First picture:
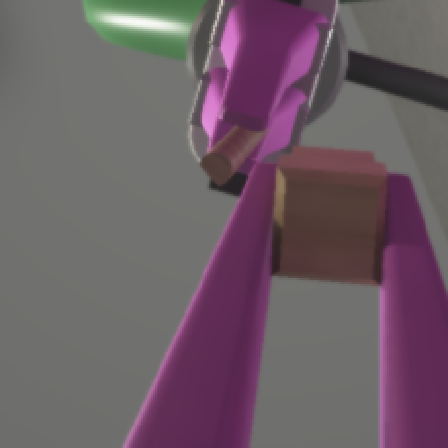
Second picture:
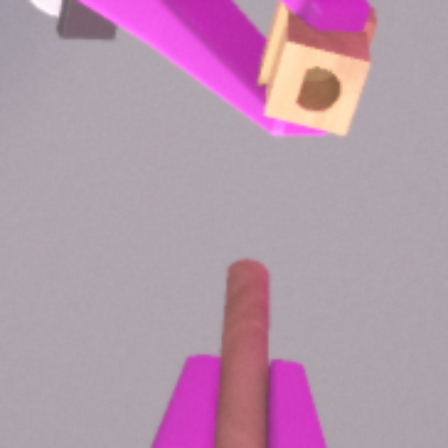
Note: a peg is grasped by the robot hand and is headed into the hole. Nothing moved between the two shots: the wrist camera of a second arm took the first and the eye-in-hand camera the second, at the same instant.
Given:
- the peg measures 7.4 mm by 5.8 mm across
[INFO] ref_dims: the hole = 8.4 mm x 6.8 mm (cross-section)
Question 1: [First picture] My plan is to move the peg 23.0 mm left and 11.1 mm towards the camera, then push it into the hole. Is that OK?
No. That move goes the wrong way. Tilt the peg's tail end 4° left, pivoting on its leading end. Roll it 40° clockwise, as seen from its tail end. Shift the peg 23.0 mm right and 11.1 mm towards the camera. Then guide it straight in.
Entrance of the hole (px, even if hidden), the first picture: (331, 187)
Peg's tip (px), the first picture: (215, 168)
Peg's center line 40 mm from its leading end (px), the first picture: (250, 131)
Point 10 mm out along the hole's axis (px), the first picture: (331, 173)
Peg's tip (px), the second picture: (247, 278)
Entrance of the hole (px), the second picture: (316, 89)
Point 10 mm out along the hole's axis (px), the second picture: (317, 116)
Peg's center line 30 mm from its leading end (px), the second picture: (241, 394)
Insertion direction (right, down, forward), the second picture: [0.11, -0.46, 0.88]
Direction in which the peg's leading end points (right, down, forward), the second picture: [0.09, -0.39, 0.91]
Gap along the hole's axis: 23.6 mm
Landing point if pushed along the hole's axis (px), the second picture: (253, 201)
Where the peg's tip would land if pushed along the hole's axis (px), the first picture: (196, 200)
